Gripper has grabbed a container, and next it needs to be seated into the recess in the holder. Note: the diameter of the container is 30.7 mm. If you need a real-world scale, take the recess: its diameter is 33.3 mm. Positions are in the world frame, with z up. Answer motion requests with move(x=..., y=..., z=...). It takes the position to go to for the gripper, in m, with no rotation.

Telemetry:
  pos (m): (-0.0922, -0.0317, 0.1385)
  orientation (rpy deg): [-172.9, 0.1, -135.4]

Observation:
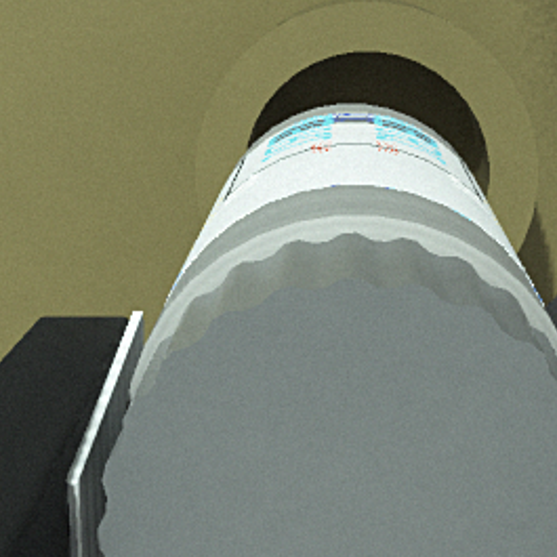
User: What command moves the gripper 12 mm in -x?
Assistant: move(x=-0.1042, y=-0.0317, z=0.1385)
